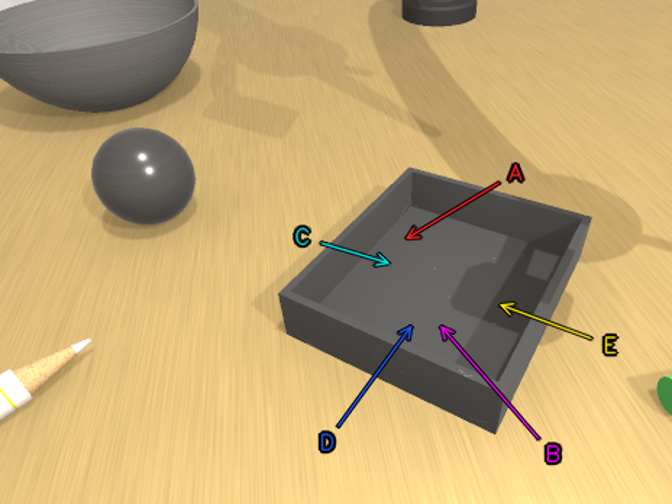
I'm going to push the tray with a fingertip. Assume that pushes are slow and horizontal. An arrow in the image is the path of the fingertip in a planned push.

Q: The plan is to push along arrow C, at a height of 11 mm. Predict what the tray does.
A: It slides along with almost no turn.

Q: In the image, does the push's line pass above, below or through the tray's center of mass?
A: Through it

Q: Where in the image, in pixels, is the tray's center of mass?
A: (443, 281)

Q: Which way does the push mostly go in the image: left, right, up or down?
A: right
